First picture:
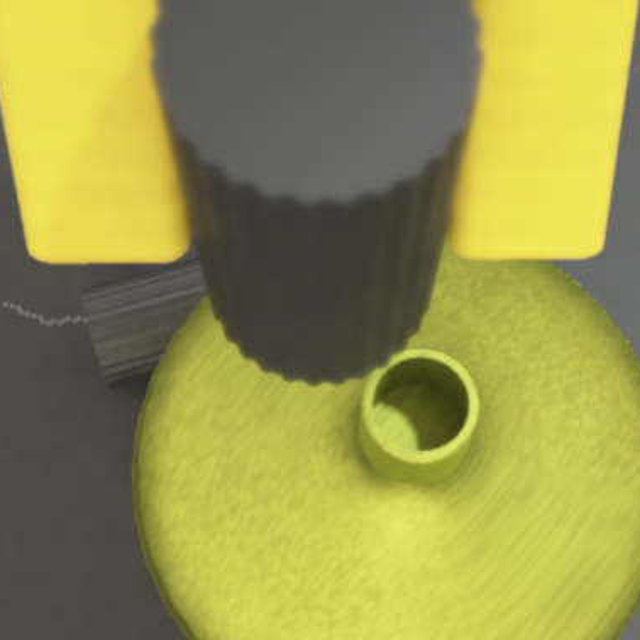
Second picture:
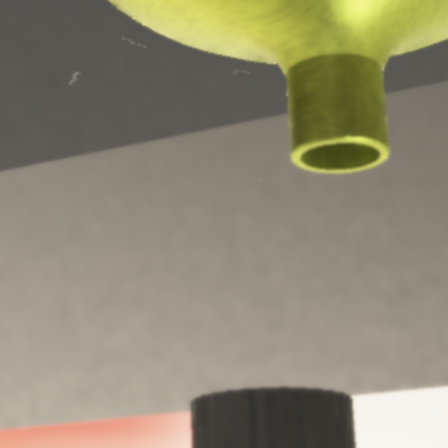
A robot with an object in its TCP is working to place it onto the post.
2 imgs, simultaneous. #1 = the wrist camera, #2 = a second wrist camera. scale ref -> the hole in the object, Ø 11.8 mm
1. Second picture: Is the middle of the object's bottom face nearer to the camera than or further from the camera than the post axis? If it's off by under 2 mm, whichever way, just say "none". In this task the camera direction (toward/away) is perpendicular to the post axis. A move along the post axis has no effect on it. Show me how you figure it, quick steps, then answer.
The second picture: leading end at [271, 401], post at [340, 156]
The first picture: leading end at [320, 276], post at [421, 403]
Let g be the gap along the axis, d the offset away from the second picture's camera, and s the offset to the right in the second picture
s ≈ -8.2 mm
In the second picture it looks 22.5 mm out along the axis: 0.94 g + 0.34 d + 0.01 s = 22.5
In the first picture it looks 6.6 mm out along the axis: 0.27 g - 0.89 d + 0.36 s = 6.6
Solving: g = 25.1 mm, d = -3.1 mm
=> nearer
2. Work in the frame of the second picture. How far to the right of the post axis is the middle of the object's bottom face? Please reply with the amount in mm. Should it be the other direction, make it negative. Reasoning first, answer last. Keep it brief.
Leading end at [271, 401], post at [340, 156]
Gap along the axis ≈ 25.3 mm
Pushed straight on, it lands at [260, 149]
Its miss has a component of 79.1 px to the left
Scale that way ≈ 9.65 px/mm
Offset = 79.1 / 9.65 = 8.2 mm
=> -8.2
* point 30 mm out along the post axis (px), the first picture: [451, 283]
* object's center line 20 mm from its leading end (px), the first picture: [319, 148]
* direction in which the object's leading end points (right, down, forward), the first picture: [-0.08, 0.21, 0.98]
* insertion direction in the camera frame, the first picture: [-0.08, 0.21, 0.97]
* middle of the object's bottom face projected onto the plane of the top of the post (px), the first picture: [322, 379]
